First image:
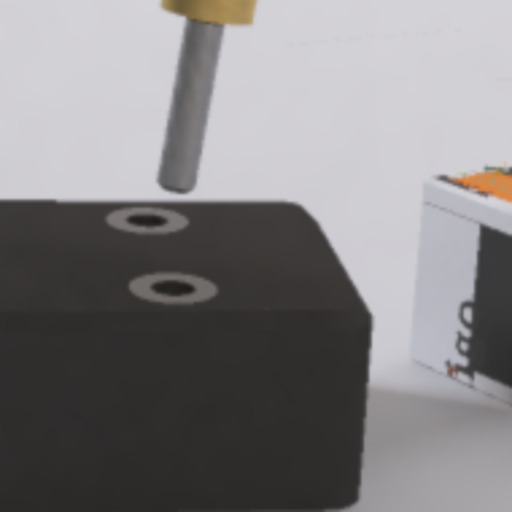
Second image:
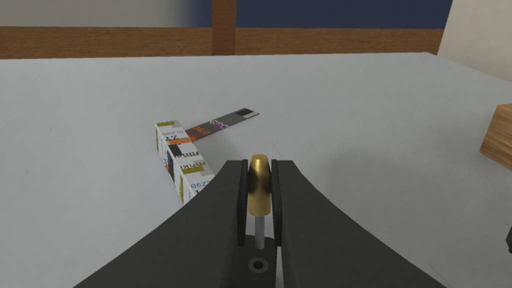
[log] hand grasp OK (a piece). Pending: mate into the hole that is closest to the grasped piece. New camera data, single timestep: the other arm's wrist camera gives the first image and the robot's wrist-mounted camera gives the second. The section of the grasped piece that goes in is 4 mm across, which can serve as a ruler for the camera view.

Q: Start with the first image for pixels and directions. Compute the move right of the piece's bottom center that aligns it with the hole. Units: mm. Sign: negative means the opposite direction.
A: +0.2

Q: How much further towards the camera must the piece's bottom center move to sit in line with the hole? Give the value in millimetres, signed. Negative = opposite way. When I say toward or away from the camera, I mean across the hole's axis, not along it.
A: +0.1

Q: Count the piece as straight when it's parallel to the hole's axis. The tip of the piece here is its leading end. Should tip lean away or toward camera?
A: away

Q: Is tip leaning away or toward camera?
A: toward

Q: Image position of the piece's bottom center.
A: (175, 190)

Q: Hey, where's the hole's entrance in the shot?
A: (173, 288)

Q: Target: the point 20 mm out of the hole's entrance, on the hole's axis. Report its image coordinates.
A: (181, 100)

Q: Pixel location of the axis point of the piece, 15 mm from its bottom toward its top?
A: (201, 44)

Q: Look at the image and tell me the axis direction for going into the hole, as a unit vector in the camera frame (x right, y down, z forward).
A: [-0.05, 0.92, 0.38]

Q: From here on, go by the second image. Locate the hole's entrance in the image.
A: (258, 265)

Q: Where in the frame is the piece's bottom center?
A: (259, 247)

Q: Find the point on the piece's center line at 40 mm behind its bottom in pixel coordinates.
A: (259, 161)

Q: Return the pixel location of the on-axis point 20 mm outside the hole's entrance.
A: (261, 230)

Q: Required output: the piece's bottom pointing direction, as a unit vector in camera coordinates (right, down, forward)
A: [0.00, 0.95, 0.32]

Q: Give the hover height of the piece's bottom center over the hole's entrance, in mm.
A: 10.6 mm

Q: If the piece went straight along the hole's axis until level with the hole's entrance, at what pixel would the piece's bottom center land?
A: (258, 265)

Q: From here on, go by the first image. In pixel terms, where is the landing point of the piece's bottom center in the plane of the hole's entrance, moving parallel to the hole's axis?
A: (170, 288)
